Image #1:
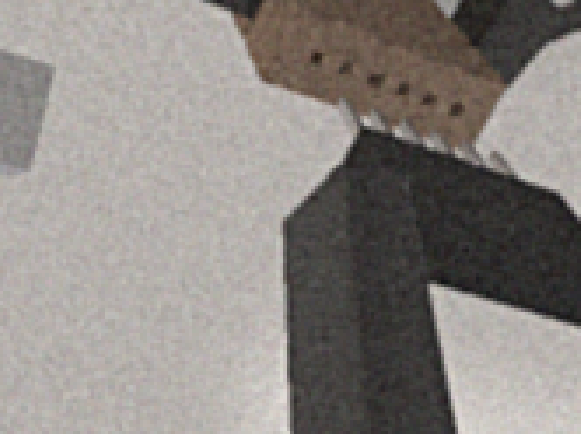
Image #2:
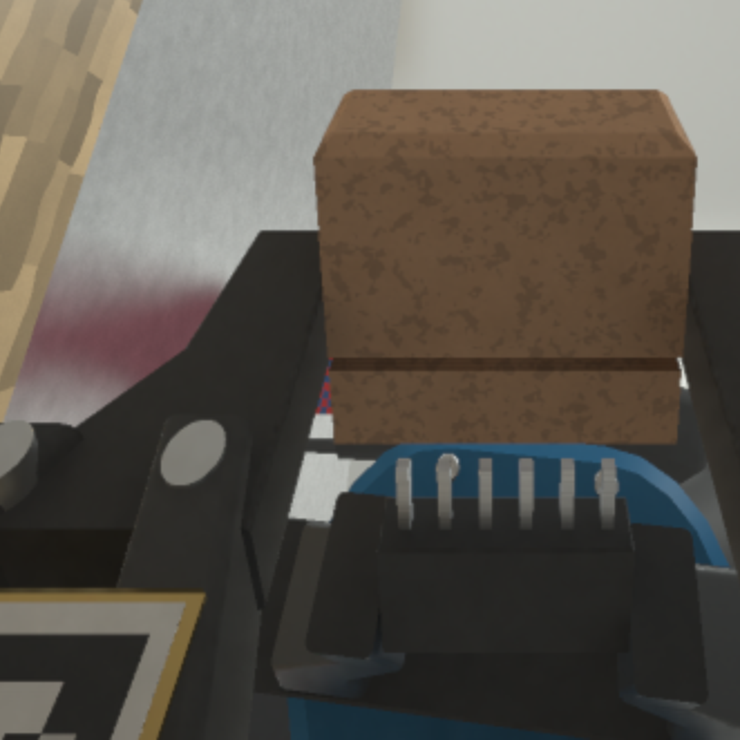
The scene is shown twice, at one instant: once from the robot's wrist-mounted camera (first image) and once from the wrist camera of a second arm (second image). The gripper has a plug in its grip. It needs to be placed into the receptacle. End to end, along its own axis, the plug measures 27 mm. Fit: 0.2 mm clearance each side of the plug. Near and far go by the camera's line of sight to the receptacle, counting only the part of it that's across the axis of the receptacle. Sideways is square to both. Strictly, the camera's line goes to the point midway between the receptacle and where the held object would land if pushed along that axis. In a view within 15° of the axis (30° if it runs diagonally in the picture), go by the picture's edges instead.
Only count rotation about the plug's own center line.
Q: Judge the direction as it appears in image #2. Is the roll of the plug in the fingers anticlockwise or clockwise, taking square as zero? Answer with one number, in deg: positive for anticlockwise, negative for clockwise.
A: 5.5
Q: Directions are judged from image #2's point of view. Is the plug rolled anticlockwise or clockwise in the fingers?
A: anticlockwise
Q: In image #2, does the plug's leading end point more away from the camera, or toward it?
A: toward
